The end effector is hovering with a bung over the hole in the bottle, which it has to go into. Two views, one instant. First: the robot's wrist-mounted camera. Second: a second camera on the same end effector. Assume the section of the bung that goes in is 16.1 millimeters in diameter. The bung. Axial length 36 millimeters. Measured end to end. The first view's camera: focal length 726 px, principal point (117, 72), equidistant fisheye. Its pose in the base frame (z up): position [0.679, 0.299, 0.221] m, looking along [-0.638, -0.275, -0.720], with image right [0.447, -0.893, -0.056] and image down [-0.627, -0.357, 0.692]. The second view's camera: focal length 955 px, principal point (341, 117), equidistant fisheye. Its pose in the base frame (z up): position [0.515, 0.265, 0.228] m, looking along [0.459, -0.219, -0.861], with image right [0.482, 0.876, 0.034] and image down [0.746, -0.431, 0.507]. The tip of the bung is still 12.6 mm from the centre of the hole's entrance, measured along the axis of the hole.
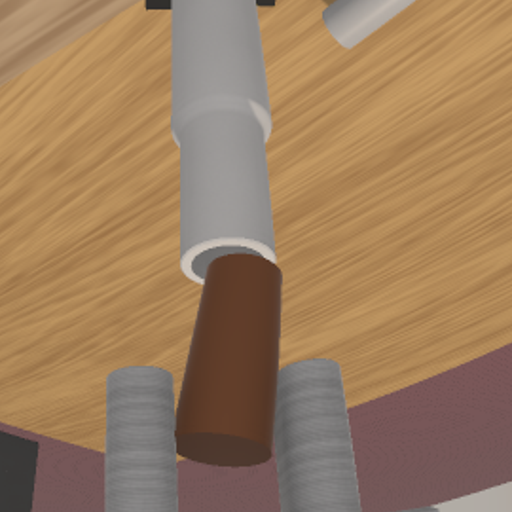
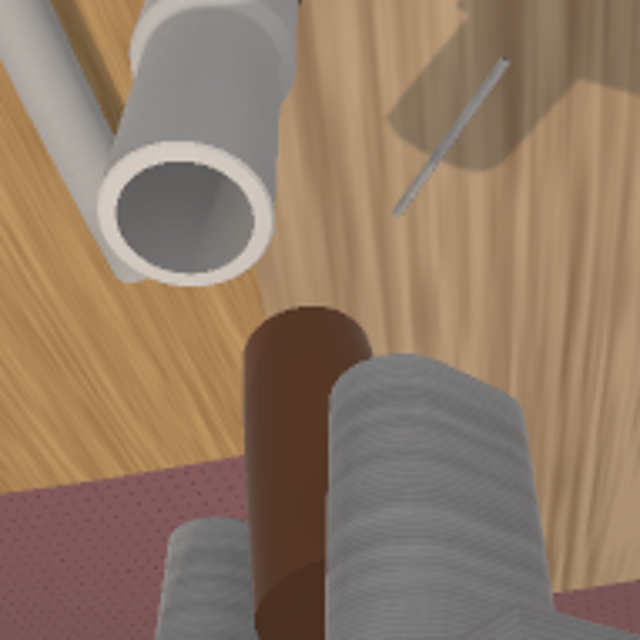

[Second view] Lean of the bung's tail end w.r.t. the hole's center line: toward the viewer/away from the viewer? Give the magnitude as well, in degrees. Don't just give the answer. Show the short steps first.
If it were straight, the bung would be seen about 45° from end-on
It's seen about 39° from end-on
Its tail end leans 45 - 39 = 6° toward the viewer, so its tip points away from the viewer
Final answer: 6° toward
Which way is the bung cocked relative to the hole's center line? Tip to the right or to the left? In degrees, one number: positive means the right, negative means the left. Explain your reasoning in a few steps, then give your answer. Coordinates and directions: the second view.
Tip at (306, 358)
10 mm back along its center line: (317, 417)
If it were straight, that would be at (307, 425)
The difference has a component of 9.3 px to the right
At about 9.57 px/mm, that's 9.3 / 9.57 = 1.0 mm
Its tail end leans asin(1.0 / 10) = 6° that way, so its tip points to the left
Final answer: -6
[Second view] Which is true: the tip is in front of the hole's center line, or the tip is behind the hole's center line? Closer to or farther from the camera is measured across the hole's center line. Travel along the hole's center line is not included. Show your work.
The second view: tip at (306, 358), hole at (184, 219)
The first view: tip at (244, 275), hole at (228, 265)
Let g be the gap along the axis, d the offset away from the second view's camera, and s the offset to the right in the second view
s ≈ 15.1 mm
In the second view it looks 13.1 mm out along the axis: 0.6 g + 0.79 d - 0.09 s = 13.1
In the first view it looks 2.1 mm out along the axis: 0.86 g - 0.17 d - 0.48 s = 2.1
Solving: g = 12.6 mm, d = 8.7 mm
Final answer: behind
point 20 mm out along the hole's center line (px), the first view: (230, 347)
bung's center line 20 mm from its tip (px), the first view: (232, 368)
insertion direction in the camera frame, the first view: [0.06, -0.69, 0.72]
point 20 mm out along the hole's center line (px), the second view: (165, 338)
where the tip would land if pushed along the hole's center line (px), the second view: (306, 285)
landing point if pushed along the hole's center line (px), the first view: (241, 220)
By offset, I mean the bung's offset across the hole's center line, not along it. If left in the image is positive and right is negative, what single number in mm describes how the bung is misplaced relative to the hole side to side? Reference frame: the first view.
-3.2 mm
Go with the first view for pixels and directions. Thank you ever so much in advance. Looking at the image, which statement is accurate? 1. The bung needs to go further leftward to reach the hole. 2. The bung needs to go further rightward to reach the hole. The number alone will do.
1
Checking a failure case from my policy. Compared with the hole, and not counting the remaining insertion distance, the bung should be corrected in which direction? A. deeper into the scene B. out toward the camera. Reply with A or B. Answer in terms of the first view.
A
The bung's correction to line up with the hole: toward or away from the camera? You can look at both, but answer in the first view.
Away
